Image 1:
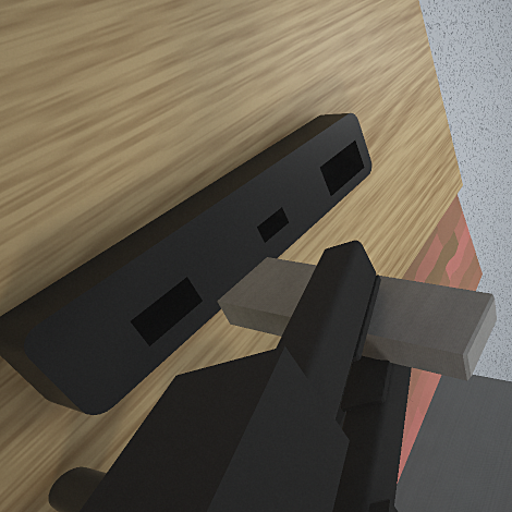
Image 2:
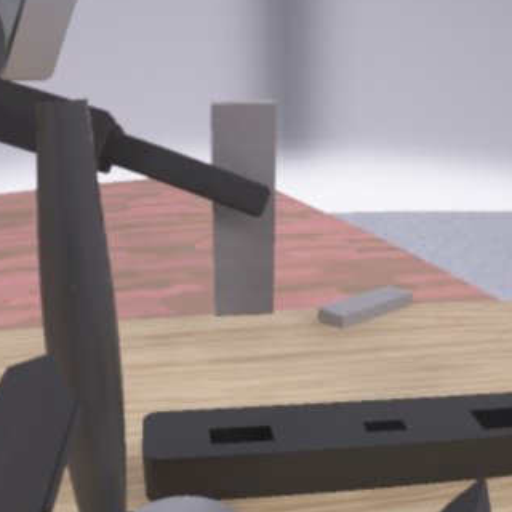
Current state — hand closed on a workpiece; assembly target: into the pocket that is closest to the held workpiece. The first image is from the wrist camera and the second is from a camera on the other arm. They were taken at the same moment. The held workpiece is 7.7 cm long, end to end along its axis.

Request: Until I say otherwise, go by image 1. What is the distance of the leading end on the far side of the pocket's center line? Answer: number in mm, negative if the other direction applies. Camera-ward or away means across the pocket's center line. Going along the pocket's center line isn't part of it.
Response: -9
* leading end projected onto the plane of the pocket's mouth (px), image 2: x=243, y=417
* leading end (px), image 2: x=242, y=311
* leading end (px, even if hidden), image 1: x=247, y=289
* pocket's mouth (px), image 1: x=169, y=310
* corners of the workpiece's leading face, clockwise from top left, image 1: x=218, y=301, x=264, y=260, x=272, y=278, x=229, y=320
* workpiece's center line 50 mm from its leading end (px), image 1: x=388, y=317
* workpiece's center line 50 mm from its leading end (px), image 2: x=242, y=178
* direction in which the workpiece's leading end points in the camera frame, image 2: [0.02, 0.86, 0.51]
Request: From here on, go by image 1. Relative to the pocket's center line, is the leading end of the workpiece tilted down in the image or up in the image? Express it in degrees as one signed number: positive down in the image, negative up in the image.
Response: -3
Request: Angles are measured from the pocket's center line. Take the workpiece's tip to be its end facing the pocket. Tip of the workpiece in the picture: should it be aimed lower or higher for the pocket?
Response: lower
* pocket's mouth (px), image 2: x=241, y=434
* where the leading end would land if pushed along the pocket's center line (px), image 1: x=153, y=276
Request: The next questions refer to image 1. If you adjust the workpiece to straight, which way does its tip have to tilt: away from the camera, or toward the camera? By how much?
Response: Away from the camera, 3 degrees
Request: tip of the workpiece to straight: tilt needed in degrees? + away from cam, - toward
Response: +3°
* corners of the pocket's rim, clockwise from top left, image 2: x=208, y=428, x=270, y=425, x=275, y=440, x=210, y=444
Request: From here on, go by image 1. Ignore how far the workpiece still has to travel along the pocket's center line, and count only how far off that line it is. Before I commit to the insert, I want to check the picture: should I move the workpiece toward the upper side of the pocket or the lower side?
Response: Move it toward the lower side in the picture.
